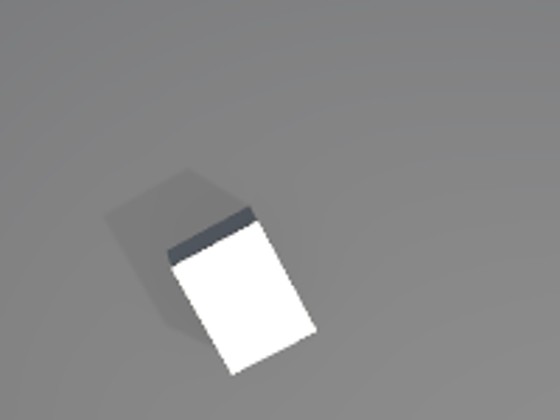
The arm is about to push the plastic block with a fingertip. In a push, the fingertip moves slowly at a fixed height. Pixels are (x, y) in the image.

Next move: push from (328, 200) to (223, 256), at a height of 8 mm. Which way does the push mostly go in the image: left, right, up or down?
left

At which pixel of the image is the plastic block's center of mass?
(240, 290)

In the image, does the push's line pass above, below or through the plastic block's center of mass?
Above it

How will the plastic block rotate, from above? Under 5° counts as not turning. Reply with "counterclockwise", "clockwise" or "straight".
counterclockwise
